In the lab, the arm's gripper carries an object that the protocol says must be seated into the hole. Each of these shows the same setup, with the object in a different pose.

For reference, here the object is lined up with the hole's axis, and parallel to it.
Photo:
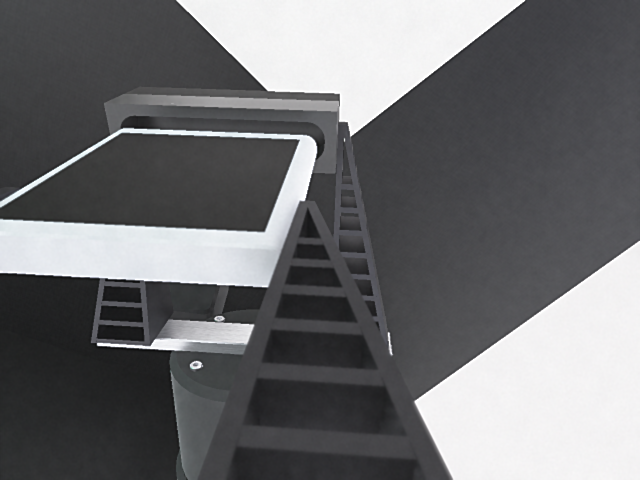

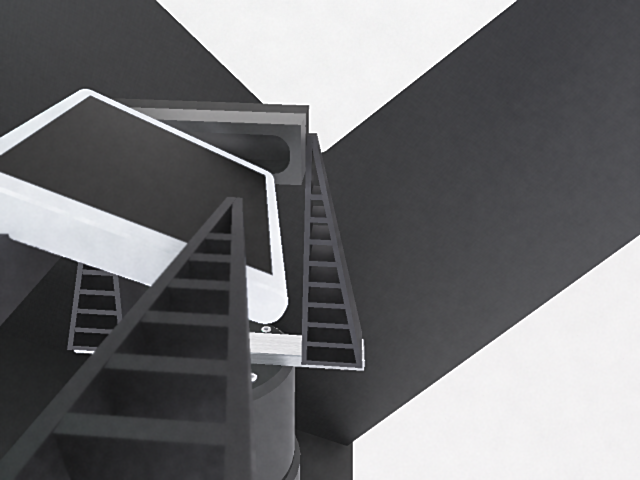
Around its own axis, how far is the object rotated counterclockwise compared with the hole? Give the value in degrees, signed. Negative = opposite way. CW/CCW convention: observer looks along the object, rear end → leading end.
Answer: -28
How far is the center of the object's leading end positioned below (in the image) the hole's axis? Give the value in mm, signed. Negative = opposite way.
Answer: -4.3
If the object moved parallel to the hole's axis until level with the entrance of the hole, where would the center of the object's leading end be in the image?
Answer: [188, 138]

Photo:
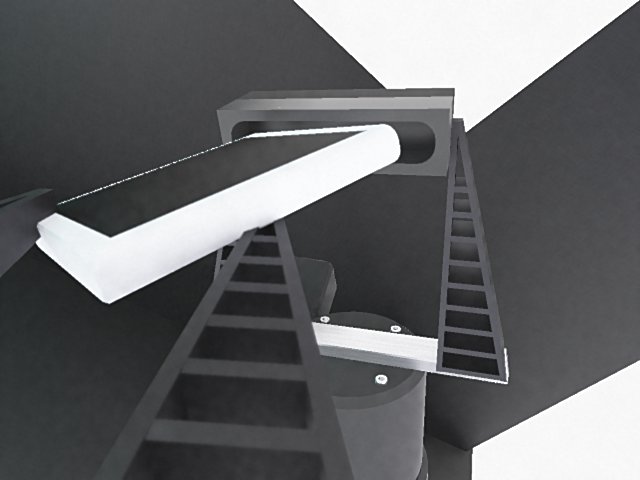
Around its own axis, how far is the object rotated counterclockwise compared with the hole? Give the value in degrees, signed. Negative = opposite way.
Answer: 12
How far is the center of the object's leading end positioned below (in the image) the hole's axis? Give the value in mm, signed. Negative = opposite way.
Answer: -5.1
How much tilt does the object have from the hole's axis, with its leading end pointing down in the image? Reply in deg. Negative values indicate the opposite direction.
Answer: -5
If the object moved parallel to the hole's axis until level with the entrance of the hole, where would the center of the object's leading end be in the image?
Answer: [331, 126]

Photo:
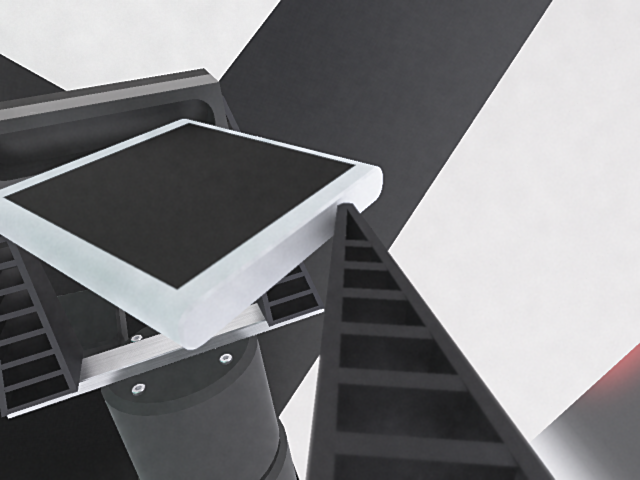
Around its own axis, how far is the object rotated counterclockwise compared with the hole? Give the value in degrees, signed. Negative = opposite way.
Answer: -1
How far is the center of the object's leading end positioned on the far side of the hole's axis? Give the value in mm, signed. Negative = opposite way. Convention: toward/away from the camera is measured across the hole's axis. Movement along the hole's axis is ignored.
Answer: 2.9
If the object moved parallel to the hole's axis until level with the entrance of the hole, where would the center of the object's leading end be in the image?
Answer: [104, 147]

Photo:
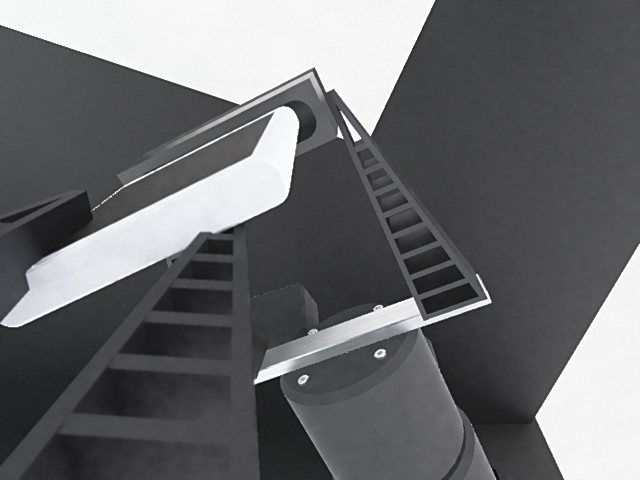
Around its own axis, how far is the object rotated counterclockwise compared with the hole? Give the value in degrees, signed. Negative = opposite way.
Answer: 0
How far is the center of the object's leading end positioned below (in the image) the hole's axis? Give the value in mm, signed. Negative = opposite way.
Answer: -1.6
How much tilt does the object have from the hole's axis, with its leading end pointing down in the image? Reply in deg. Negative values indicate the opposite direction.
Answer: 4
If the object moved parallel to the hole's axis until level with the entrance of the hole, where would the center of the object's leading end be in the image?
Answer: [214, 152]
